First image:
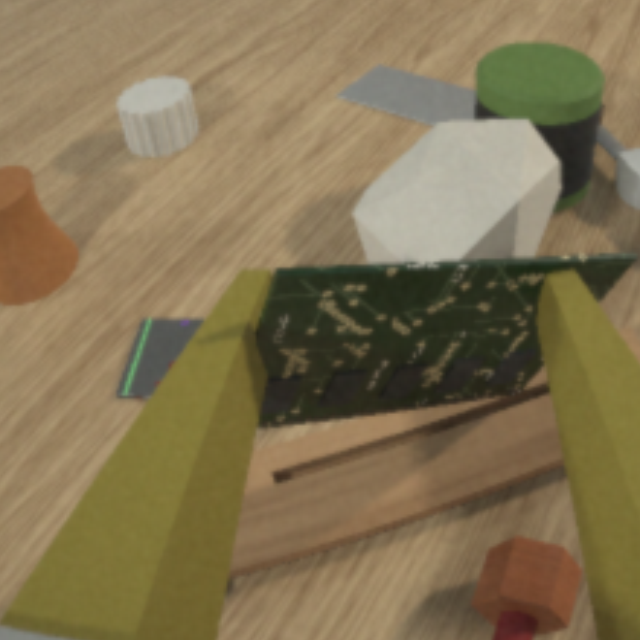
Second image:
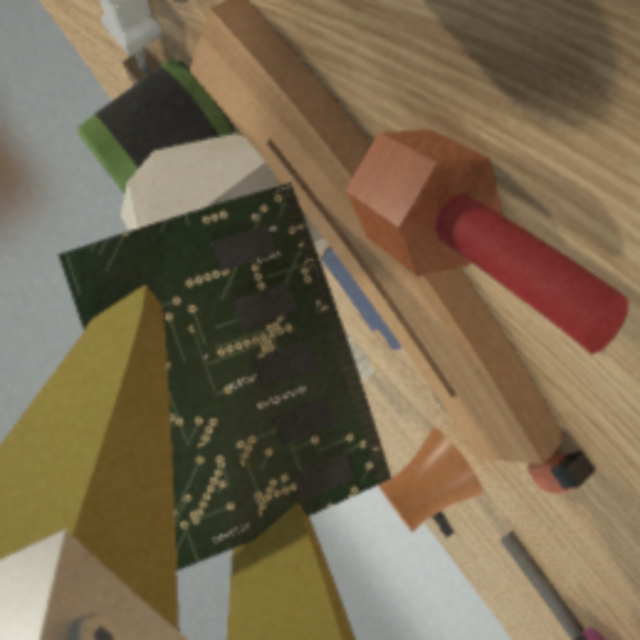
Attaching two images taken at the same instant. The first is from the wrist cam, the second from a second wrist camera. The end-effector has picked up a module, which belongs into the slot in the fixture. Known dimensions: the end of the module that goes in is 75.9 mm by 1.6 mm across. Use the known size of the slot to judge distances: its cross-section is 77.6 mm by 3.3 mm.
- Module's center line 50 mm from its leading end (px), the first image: (468, 285)
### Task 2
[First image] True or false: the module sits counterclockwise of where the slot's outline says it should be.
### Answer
False.
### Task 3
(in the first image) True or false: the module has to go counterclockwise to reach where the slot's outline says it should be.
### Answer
True.
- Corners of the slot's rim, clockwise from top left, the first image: (271, 472), (553, 379), (558, 389), (275, 484)
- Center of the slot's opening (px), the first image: (421, 432)
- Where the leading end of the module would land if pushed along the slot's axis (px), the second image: (381, 302)
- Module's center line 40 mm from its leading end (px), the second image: (187, 391)
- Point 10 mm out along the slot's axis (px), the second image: (336, 292)
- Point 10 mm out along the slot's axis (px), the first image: (424, 417)
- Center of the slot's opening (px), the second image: (366, 269)
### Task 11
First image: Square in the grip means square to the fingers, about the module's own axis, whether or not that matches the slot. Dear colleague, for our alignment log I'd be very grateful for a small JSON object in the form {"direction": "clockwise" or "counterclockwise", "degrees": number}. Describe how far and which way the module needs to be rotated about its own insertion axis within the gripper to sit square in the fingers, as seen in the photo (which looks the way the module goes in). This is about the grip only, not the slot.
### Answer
{"direction": "clockwise", "degrees": 18.7}
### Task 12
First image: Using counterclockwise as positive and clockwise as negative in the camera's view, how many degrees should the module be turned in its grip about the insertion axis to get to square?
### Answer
-18.7°
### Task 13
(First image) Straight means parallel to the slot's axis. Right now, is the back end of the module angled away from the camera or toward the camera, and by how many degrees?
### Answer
Away from the camera, 9.6 degrees
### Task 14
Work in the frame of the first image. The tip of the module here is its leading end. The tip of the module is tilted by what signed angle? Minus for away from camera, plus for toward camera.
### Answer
+9.6°
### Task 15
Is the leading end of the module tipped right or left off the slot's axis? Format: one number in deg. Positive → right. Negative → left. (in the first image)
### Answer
-14.3
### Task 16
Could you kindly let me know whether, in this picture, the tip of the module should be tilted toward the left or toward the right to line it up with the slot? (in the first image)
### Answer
The tip should be tilted toward the right.
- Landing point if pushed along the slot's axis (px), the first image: (382, 429)
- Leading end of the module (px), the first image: (384, 411)
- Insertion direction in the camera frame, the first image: [-0.07, 0.58, 0.81]
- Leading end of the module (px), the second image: (344, 332)
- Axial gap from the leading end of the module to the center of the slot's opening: 13 mm
